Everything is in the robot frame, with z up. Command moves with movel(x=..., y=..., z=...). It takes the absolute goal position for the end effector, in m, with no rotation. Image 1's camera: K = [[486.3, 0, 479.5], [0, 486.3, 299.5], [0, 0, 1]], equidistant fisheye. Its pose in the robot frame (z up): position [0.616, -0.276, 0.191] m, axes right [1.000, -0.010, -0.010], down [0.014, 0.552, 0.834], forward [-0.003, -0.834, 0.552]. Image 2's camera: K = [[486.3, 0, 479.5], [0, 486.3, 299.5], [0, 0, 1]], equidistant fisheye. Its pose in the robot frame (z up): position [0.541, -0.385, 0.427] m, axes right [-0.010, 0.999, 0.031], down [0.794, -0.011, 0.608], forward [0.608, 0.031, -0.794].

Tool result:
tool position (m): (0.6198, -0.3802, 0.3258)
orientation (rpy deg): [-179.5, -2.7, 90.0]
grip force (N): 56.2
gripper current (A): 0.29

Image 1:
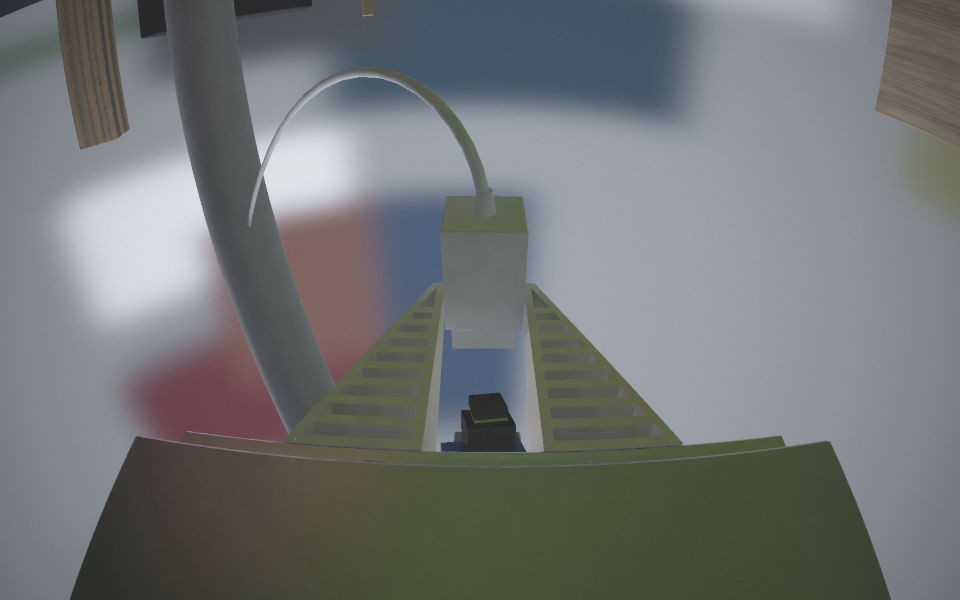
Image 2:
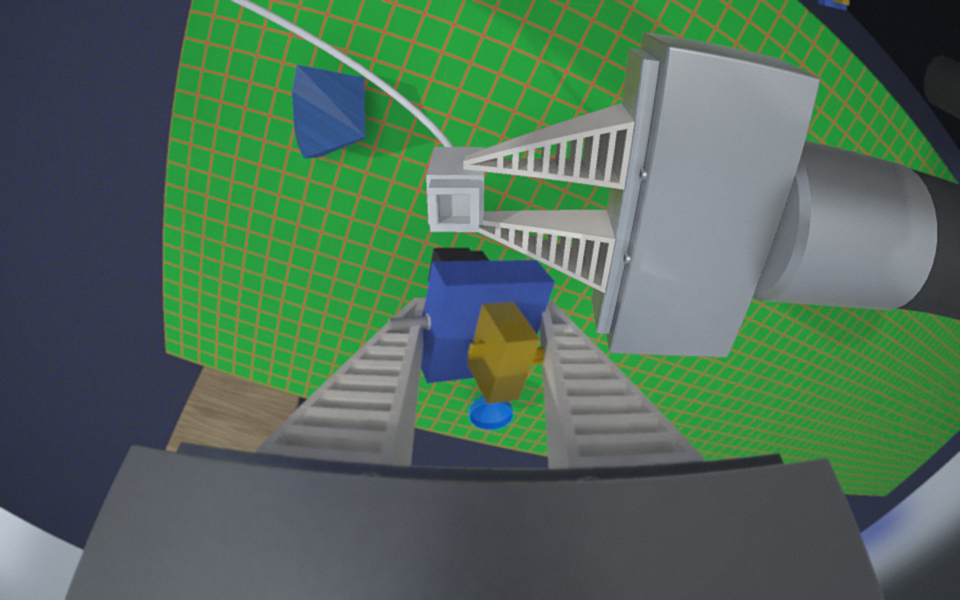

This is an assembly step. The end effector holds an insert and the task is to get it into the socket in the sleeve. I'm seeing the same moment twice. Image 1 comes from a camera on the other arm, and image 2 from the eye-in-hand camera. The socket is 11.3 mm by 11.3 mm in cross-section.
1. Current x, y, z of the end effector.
(0.6198, -0.3802, 0.3258)

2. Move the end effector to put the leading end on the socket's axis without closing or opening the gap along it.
movel(x=0.6183, y=-0.3801, z=0.3258)
